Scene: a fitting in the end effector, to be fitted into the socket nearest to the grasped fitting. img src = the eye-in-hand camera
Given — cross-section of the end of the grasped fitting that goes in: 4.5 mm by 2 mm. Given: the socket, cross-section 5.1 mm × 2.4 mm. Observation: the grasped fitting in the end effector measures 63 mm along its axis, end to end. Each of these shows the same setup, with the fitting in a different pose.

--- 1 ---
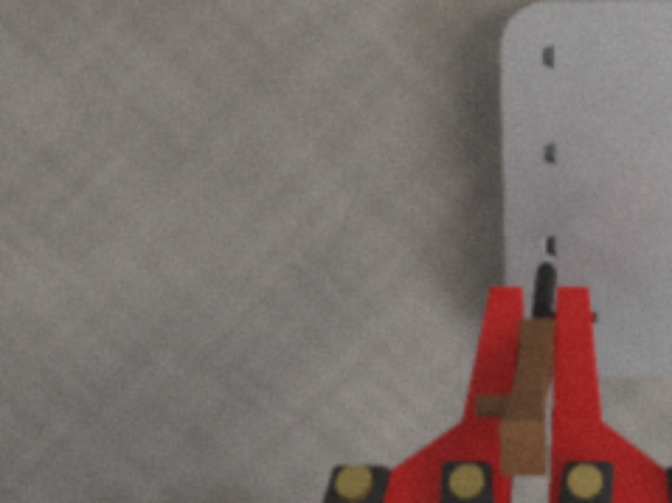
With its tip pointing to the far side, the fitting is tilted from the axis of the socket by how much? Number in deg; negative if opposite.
0.0
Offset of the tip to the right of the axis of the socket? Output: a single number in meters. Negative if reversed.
0.0000
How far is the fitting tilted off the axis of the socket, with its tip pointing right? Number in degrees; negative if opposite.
0.0
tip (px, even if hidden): (547, 265)

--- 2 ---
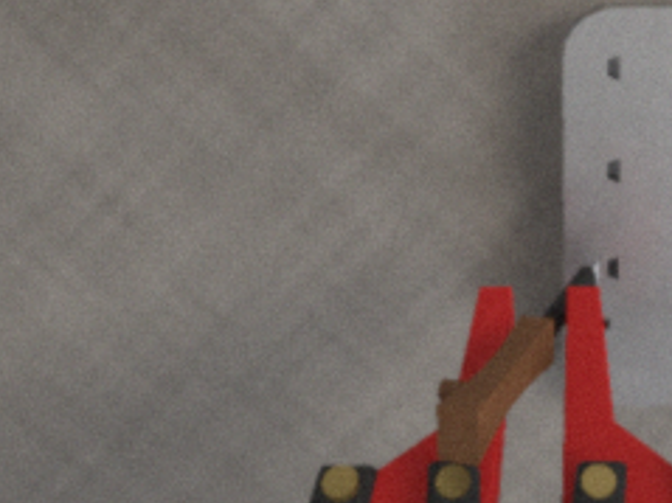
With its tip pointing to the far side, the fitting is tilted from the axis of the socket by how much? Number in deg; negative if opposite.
+2.3
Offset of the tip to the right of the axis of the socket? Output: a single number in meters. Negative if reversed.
-0.0036
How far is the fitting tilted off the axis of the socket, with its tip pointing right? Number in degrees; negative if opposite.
+16.5
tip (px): (594, 270)

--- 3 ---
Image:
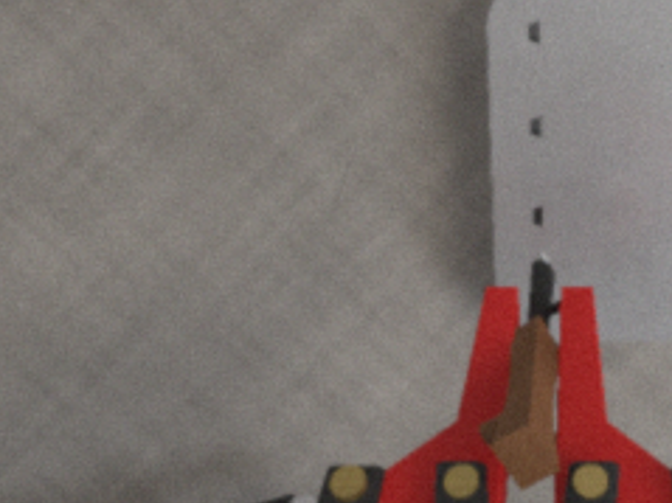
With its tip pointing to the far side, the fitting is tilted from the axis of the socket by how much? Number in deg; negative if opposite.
+0.1
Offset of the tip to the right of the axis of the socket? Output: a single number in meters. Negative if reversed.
+0.0029
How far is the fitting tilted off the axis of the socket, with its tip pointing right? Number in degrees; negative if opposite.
-0.8
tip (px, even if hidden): (544, 260)

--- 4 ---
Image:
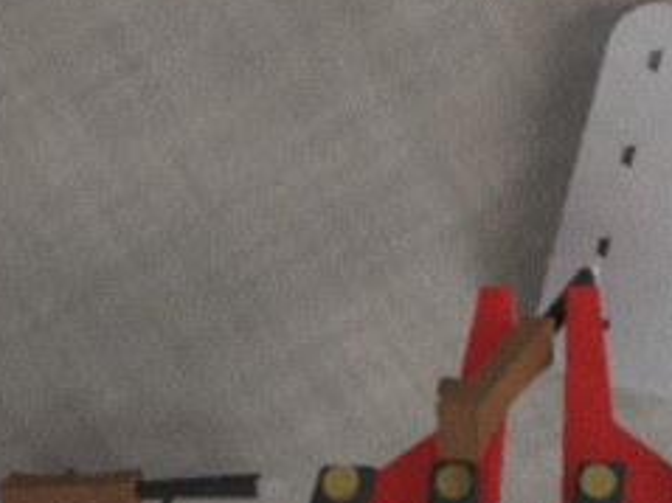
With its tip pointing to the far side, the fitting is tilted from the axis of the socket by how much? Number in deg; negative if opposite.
+3.1
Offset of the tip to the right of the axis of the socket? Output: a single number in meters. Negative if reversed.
-0.0019
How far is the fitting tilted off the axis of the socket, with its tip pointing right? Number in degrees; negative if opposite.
+16.3
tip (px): (594, 272)

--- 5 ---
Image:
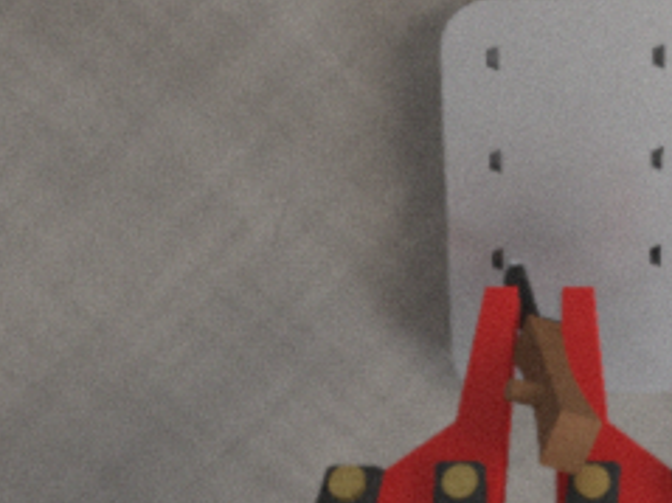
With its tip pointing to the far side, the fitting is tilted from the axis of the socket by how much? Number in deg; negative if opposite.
+1.1
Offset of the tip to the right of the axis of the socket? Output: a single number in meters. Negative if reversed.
+0.0028
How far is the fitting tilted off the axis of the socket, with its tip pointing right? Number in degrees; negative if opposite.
-8.2
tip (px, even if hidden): (511, 267)
